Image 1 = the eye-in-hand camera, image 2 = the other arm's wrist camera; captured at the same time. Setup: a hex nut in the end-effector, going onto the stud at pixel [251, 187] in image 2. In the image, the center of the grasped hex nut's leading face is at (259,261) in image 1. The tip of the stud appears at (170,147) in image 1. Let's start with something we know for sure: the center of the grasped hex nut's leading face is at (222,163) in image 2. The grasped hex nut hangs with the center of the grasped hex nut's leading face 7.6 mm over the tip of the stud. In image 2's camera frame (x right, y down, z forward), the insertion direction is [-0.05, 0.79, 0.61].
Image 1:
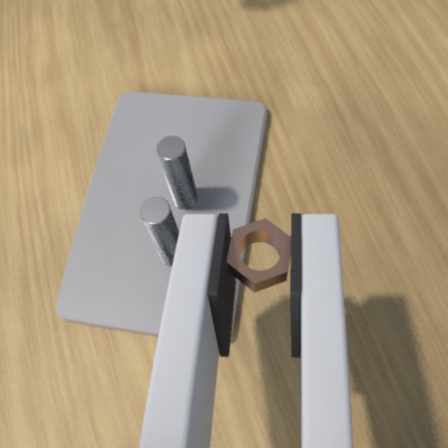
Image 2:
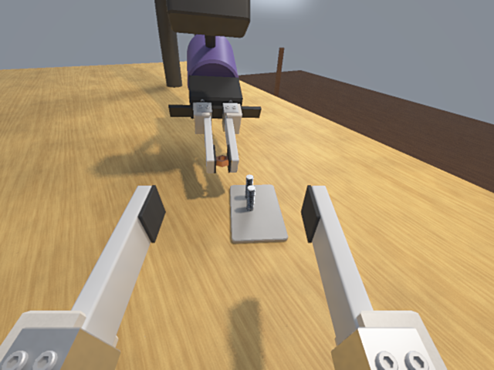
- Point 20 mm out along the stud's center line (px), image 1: (157,99)
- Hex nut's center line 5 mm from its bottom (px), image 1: (260,253)
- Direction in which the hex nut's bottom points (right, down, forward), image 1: [-0.07, 0.41, 0.91]
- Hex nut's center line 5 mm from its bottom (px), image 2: (222,159)
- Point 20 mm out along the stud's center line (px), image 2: (252,170)
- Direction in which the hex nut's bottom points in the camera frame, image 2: [0.00, 0.81, 0.58]
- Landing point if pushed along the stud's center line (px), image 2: (222,169)
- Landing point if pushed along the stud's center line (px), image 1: (260,273)
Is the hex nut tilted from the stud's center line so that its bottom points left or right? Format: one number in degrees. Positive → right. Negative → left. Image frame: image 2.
3
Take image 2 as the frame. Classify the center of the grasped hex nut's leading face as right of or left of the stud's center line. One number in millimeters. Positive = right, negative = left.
-30.1
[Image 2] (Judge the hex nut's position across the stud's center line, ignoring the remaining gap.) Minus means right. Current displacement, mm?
30.1 mm
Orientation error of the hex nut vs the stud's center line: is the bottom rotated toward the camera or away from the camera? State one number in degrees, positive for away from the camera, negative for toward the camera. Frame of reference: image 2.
-2
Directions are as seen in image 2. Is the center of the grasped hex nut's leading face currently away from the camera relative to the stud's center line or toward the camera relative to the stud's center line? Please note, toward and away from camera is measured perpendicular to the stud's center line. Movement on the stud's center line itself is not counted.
Away
